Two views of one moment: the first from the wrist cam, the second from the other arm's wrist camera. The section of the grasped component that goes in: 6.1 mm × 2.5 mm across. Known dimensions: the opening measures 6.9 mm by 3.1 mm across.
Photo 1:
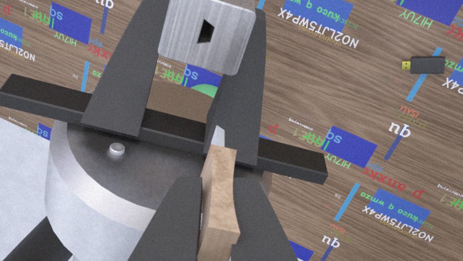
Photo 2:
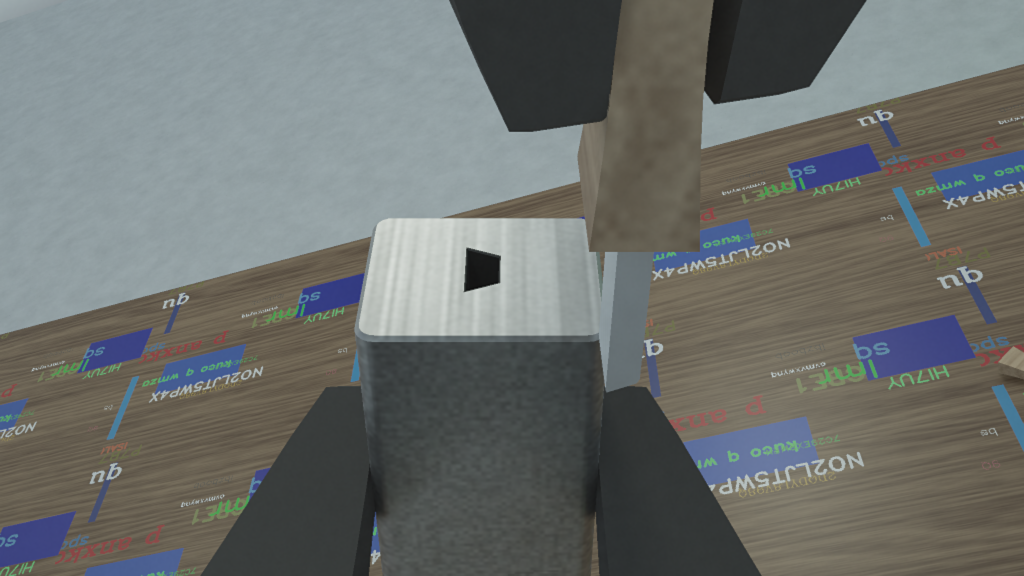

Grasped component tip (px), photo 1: (218,133)
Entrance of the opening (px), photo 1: (206,33)
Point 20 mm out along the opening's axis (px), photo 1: (203,65)
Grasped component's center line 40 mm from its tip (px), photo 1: (216,238)
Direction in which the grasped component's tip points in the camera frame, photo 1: [-0.02, -0.55, 0.84]
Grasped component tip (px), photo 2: (618,367)
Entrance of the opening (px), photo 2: (482,269)
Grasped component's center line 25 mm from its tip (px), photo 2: (649,46)
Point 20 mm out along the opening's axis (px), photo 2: (478,77)
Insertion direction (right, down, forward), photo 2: [0.00, 0.80, 0.60]
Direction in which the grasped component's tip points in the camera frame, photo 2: [-0.01, 0.80, 0.60]
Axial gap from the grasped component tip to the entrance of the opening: 8.8 mm
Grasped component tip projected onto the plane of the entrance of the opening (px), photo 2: (611,452)
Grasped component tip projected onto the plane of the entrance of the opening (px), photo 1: (218,117)

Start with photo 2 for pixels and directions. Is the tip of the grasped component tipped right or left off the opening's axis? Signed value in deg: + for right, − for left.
-1

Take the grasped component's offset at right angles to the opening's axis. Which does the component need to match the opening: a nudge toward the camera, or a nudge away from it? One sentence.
It needs a nudge away from the camera.

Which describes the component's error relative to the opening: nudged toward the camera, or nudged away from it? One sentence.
It's nudged toward the camera.
